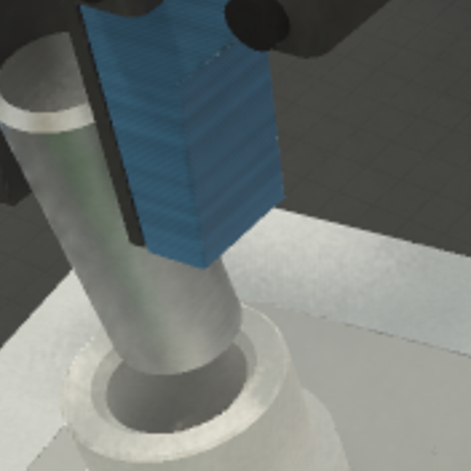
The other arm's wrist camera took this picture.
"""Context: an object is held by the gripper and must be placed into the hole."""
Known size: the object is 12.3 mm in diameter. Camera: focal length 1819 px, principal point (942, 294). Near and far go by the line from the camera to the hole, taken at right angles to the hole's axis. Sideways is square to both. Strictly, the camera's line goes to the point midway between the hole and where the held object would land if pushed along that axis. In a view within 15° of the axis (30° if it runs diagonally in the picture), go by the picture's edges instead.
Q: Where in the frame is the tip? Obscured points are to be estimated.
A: (181, 332)
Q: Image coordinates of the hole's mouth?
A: (174, 374)
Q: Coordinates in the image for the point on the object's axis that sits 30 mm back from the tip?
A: (81, 119)
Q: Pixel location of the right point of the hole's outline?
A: (242, 349)
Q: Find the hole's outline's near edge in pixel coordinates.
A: (192, 419)
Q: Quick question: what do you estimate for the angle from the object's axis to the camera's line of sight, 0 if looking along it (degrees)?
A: 43 degrees
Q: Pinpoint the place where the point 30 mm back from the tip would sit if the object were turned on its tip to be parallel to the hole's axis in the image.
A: (88, 102)
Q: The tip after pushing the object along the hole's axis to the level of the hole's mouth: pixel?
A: (191, 357)
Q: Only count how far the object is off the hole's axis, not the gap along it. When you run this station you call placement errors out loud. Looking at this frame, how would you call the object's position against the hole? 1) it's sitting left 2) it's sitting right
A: 2
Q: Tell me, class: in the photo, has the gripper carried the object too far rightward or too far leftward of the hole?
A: It has carried it too far rightward.
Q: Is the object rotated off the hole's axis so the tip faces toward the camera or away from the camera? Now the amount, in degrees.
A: away, 4 degrees
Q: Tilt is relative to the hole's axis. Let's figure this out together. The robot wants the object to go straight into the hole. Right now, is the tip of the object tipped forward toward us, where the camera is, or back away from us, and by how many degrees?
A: Back away from us, 4 degrees.
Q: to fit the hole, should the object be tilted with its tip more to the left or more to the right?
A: left
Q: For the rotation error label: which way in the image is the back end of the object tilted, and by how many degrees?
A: Left, 2°
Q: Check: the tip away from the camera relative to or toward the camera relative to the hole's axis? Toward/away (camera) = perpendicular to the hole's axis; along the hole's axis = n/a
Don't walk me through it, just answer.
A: away
